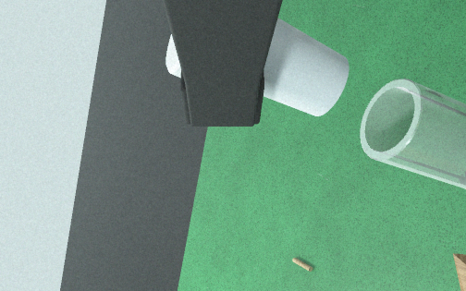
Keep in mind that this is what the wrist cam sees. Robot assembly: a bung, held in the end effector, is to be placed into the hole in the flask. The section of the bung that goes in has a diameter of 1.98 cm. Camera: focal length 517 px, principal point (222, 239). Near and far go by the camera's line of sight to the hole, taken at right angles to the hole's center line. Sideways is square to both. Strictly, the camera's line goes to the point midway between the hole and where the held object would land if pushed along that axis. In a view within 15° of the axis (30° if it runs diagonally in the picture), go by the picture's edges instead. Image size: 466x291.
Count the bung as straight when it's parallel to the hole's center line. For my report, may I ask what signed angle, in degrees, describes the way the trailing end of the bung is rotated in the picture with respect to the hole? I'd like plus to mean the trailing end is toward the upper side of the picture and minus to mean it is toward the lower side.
+4°
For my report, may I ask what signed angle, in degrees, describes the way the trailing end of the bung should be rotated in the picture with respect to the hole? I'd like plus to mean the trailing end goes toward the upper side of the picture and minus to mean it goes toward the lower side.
-4°
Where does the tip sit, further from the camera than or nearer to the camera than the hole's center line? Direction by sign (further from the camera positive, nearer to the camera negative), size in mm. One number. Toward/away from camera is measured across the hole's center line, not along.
-2.4
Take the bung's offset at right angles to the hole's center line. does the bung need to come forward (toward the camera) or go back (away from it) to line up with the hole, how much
back, 2.4 mm
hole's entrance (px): (388, 119)
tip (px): (328, 86)
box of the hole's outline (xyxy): [365, 86, 414, 151]
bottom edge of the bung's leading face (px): (314, 115)
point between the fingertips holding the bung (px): (222, 52)
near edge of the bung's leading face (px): (342, 91)
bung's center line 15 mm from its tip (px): (284, 65)
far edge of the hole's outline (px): (369, 112)
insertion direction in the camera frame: [0.88, 0.17, 0.45]
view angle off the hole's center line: 50 degrees
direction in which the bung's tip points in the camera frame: [0.88, 0.27, 0.39]
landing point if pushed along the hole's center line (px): (397, 112)
